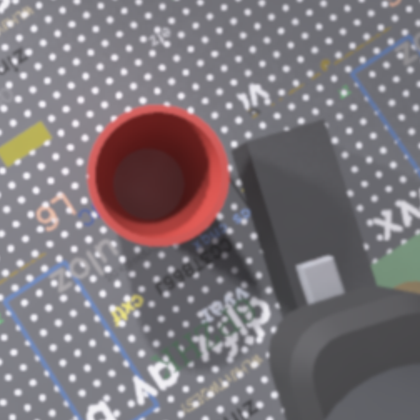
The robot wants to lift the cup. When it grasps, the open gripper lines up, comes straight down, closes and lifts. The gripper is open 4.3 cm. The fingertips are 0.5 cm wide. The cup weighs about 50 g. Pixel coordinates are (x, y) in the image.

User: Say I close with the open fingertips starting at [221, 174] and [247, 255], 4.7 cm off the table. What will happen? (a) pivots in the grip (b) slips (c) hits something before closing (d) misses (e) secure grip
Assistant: c
